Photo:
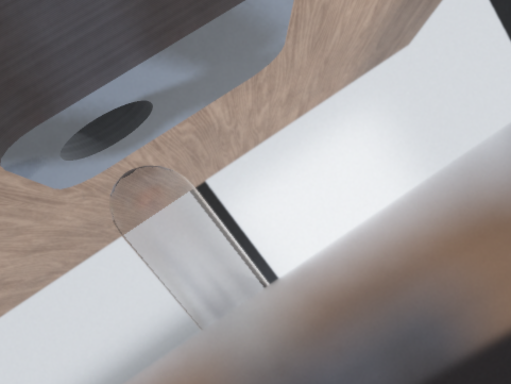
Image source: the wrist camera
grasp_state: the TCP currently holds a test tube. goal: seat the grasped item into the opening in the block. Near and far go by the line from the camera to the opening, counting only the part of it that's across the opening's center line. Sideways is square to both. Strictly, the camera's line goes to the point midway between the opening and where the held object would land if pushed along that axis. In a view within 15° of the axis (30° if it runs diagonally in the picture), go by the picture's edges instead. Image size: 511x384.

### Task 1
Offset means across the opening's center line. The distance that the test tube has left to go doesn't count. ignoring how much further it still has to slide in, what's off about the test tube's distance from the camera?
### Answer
it's too close
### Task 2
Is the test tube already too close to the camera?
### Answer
Yes
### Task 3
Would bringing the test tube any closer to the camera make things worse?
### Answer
Yes
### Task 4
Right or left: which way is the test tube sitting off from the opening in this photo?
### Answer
left
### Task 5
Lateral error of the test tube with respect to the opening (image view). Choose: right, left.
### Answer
Left
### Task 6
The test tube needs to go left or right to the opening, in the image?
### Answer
Right
